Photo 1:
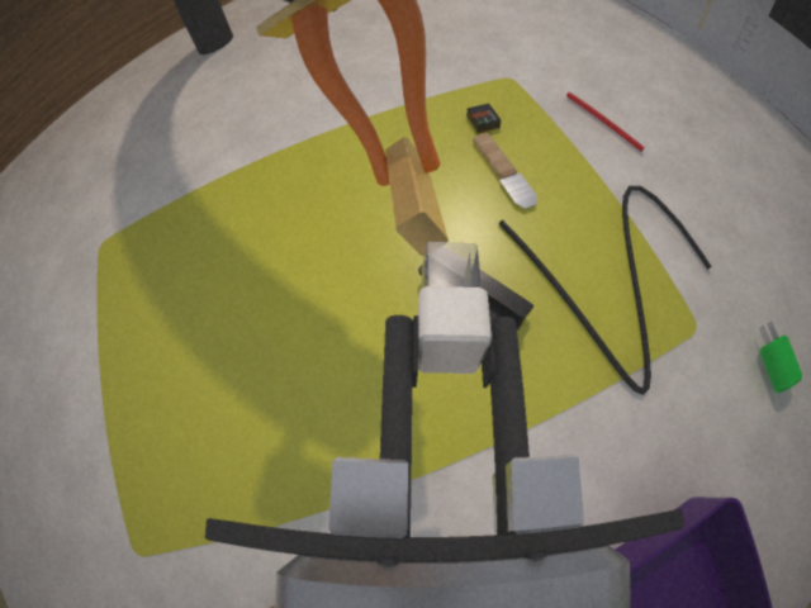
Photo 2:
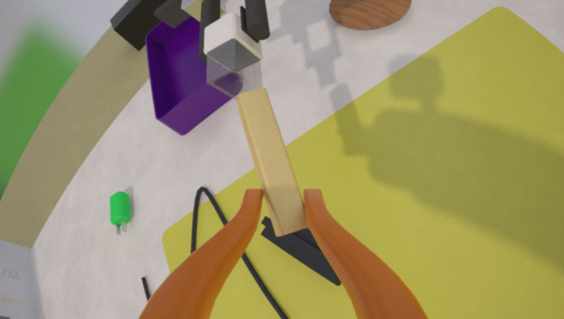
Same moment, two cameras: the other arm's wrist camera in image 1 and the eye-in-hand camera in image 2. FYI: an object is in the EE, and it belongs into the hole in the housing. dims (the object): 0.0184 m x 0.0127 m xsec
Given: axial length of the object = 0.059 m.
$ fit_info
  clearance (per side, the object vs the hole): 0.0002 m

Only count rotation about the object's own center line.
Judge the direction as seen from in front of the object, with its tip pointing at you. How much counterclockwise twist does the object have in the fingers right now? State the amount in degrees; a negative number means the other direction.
7
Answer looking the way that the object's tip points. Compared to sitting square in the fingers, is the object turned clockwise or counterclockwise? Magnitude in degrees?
Clockwise, 7°
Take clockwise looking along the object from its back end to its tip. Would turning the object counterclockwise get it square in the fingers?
Yes
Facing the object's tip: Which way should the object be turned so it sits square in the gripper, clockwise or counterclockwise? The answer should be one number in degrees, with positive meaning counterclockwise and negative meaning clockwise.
-7
